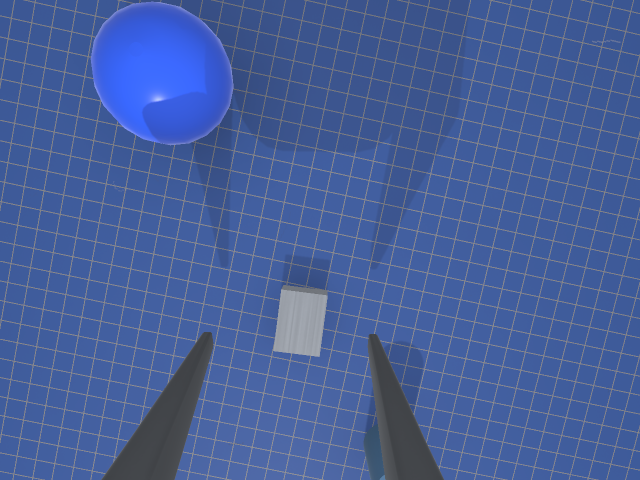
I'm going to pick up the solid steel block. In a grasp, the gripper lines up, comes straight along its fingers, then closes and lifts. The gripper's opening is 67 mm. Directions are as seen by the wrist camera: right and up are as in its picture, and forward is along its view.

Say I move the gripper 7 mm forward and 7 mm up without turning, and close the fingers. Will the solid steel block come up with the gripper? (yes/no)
no
